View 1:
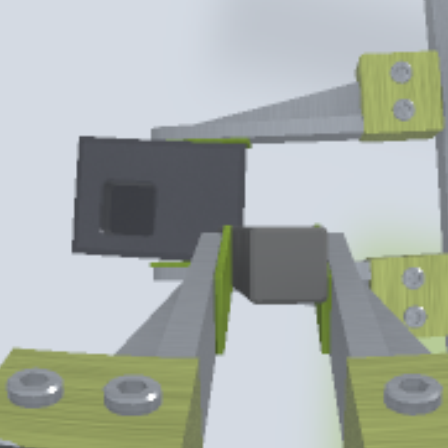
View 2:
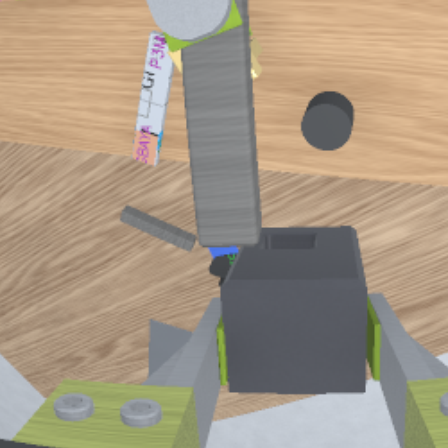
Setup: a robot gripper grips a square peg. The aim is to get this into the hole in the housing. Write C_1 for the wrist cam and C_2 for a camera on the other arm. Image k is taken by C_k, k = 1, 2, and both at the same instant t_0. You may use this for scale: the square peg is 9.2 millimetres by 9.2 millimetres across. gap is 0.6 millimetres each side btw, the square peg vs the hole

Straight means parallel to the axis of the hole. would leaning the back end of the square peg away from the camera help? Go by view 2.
yes
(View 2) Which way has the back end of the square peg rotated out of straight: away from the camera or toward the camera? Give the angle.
Toward the camera, 5.5°
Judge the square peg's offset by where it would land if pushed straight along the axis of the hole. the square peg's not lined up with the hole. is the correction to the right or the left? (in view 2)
to the right
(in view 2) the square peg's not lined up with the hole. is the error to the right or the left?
to the left
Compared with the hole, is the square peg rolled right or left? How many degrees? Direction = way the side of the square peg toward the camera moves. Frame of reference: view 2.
right, 1.9 degrees
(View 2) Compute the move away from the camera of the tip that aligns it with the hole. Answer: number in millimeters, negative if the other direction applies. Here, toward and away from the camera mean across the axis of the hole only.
22
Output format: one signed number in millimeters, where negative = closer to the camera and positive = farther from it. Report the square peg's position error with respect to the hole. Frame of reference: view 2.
-22
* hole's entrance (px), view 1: [127, 208]
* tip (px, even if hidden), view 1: [241, 251]
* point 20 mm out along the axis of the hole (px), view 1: [111, 203]
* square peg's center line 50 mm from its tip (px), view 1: [284, 263]
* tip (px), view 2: [231, 236]
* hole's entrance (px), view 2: [288, 240]
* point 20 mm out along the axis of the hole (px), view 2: [285, 141]
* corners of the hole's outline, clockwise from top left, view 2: [265, 233], [315, 232], [314, 248], [259, 248]
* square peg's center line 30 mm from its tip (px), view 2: [216, 45]
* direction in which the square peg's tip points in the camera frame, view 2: [0.05, 0.98, 0.20]
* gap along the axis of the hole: 8 mm
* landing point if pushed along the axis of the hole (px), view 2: [234, 281]
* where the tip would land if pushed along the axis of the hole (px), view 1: [241, 250]
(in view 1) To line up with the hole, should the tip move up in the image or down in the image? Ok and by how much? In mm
up, 8 mm
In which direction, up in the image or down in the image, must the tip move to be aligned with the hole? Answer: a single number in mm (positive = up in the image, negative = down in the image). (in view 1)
8
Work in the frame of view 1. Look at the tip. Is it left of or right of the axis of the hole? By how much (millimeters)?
right, 22 mm
